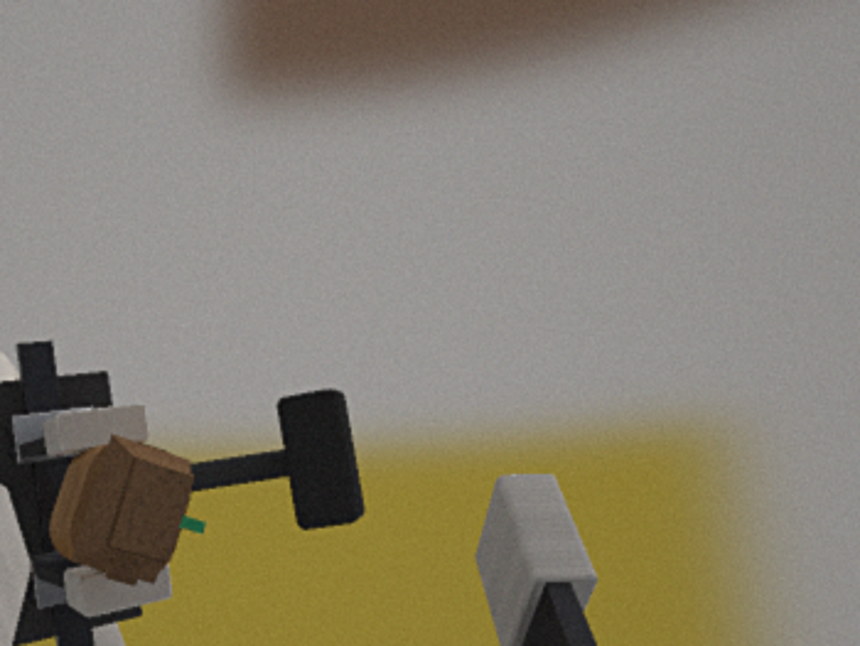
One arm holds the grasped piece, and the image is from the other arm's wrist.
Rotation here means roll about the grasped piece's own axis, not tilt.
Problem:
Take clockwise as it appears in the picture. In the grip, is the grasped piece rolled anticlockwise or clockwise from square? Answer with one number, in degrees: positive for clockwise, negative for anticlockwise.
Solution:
26
